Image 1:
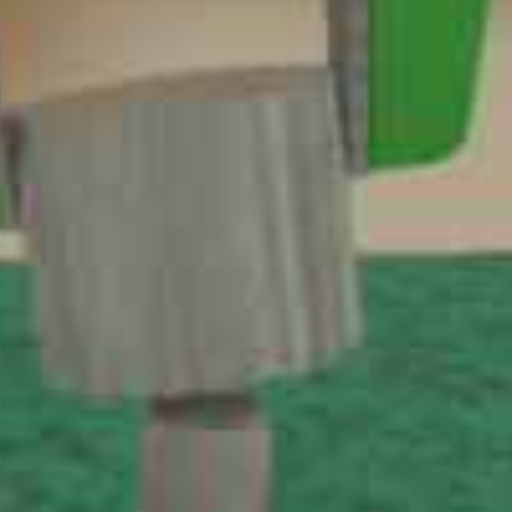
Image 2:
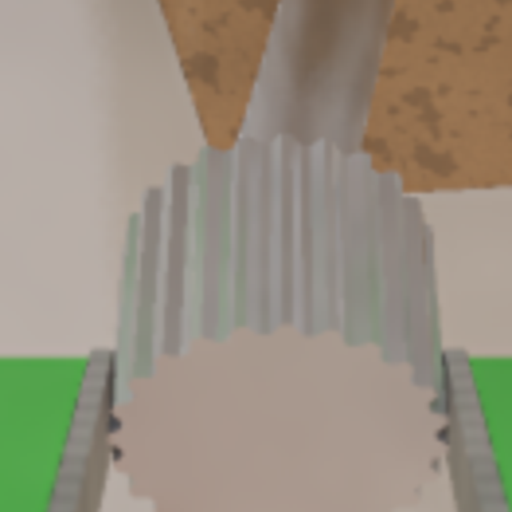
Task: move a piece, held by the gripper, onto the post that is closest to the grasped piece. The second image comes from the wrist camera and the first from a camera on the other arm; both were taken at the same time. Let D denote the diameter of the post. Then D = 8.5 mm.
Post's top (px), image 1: x=206, y=402
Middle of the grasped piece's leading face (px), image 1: x=203, y=351
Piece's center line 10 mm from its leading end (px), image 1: x=183, y=200
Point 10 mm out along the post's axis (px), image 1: x=214, y=249
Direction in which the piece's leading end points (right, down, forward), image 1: [0.13, 0.94, 0.32]
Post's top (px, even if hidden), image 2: x=285, y=199
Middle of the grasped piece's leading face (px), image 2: x=278, y=253
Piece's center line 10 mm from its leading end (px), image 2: x=278, y=361
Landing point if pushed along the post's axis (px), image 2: x=285, y=224
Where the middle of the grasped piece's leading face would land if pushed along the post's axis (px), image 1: x=201, y=394

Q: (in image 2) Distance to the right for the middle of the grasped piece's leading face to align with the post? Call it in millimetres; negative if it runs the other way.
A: 0

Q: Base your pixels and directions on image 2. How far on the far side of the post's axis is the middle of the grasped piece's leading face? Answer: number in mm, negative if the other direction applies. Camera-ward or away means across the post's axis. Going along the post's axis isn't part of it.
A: 2

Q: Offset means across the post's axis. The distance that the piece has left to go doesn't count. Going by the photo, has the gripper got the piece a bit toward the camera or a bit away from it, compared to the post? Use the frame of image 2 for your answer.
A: A bit away from the camera, 2 mm.

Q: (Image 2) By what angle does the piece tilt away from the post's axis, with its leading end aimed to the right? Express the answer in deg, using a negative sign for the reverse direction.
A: -10

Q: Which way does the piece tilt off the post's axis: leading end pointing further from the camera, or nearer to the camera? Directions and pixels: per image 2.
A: Further

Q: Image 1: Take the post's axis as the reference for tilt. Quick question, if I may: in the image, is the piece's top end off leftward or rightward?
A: It is off 10° leftward.
